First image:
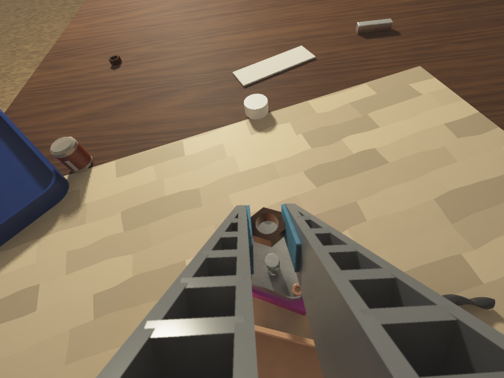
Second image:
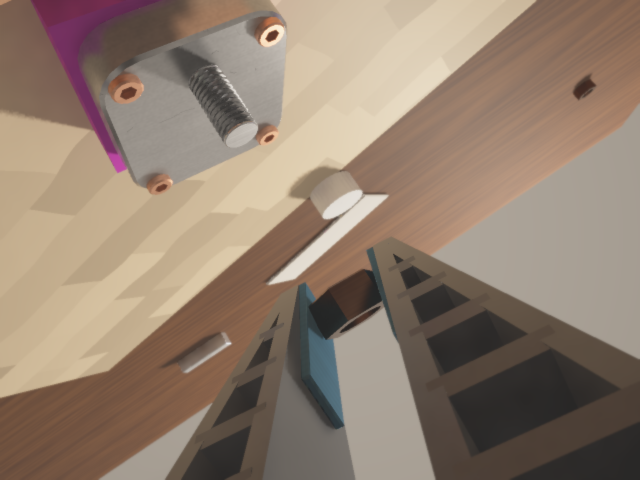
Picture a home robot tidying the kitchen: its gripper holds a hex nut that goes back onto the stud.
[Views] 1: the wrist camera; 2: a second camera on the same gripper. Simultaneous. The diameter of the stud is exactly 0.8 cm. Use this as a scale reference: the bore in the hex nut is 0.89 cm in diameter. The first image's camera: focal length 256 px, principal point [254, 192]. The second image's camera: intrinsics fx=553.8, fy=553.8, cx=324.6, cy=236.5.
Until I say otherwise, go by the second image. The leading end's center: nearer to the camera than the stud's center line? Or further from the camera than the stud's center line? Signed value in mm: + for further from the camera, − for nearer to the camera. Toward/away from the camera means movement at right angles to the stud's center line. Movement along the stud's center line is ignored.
0
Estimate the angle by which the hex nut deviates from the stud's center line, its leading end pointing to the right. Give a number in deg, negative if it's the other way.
0
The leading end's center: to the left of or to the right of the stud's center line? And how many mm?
0 mm
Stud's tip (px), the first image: [272, 260]
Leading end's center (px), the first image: [267, 230]
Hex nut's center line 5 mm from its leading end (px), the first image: [267, 225]
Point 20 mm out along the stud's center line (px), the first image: [270, 246]
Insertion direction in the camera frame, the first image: [0.10, 0.54, 0.84]
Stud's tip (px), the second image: [241, 135]
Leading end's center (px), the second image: [340, 288]
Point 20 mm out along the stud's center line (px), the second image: [292, 213]
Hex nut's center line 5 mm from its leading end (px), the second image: [354, 311]
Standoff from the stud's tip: 37 mm
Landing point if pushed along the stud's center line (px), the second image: [242, 136]
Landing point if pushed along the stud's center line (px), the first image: [272, 259]
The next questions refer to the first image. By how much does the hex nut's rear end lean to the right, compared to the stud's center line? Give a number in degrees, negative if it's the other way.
0
